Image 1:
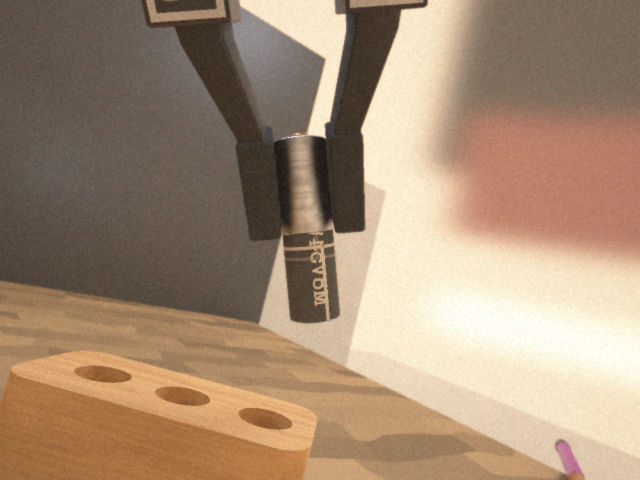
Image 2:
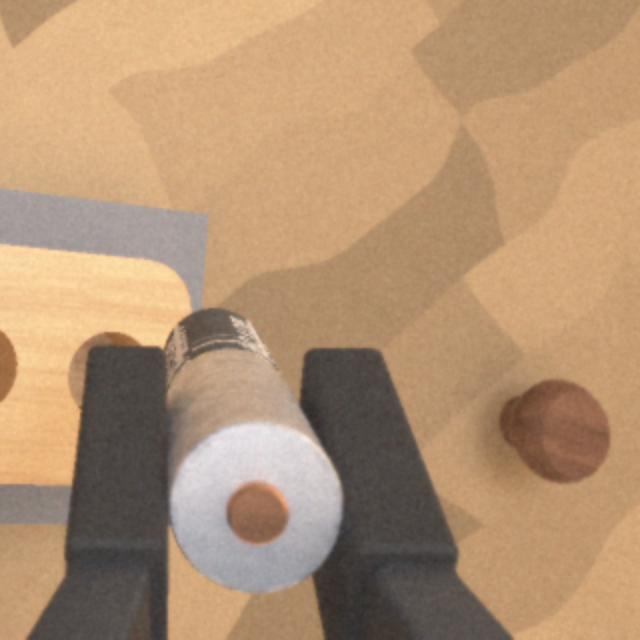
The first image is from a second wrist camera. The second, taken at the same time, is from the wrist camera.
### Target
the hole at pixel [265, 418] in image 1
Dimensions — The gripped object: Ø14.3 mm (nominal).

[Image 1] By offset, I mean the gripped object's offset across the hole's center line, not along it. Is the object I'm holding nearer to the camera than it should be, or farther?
It's farther than it should be.
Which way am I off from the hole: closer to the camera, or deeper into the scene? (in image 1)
Deeper into the scene.
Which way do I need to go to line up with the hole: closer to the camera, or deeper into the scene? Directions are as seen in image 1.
Closer to the camera.
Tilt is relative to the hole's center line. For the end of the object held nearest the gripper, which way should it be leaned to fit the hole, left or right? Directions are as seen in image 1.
right
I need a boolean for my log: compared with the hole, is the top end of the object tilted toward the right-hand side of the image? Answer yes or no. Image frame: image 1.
no
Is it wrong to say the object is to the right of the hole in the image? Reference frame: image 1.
No
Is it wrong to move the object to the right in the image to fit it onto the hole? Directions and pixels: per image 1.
Yes
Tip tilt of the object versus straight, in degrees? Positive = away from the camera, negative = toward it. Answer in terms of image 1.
+9.8°
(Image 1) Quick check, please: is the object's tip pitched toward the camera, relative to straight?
No
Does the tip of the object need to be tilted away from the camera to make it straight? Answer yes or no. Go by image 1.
no
